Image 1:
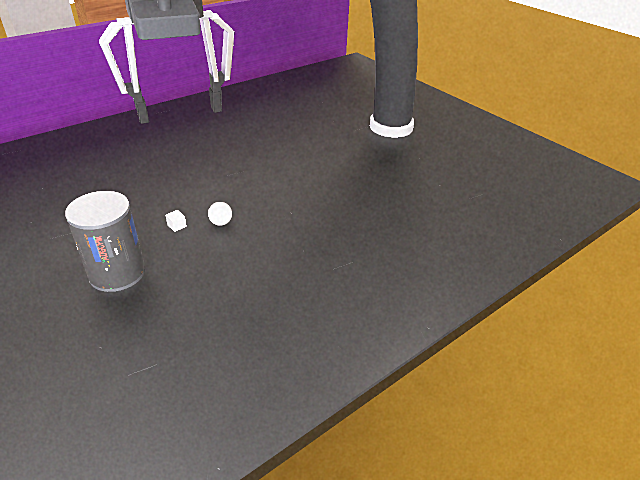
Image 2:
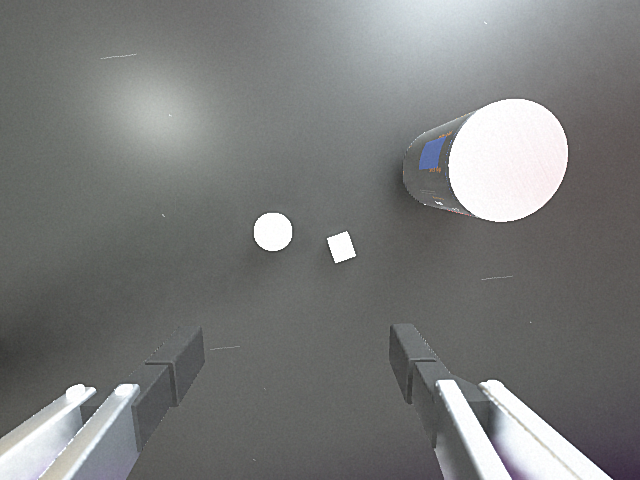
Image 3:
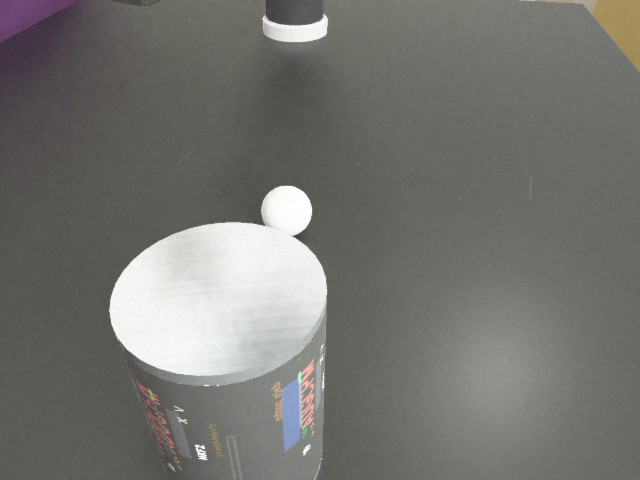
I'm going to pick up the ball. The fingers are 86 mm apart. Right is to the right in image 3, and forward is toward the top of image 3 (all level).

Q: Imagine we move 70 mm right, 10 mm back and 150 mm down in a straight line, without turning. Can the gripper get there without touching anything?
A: Yes
